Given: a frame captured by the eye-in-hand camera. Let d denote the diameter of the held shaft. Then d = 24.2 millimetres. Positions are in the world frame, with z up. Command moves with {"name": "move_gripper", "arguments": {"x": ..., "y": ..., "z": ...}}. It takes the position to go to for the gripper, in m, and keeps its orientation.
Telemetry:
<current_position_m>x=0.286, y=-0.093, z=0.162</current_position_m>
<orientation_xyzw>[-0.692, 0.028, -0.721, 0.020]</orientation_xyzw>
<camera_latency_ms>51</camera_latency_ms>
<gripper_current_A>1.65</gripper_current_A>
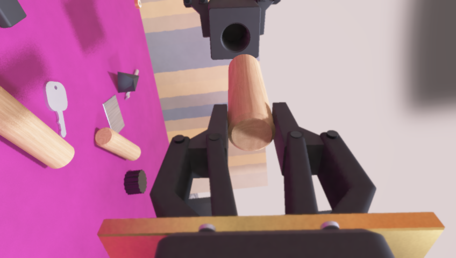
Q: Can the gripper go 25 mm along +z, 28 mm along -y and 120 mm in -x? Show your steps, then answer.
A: Now at x=0.286, y=-0.093, z=0.162
Move by x=-0.120, y=-0.028, z=0.025
x: 0.286 - 0.120 = 0.166
y: -0.093 - 0.028 = -0.121
z: 0.162 + 0.025 = 0.187
So: {"name": "move_gripper", "arguments": {"x": 0.166, "y": -0.121, "z": 0.187}}
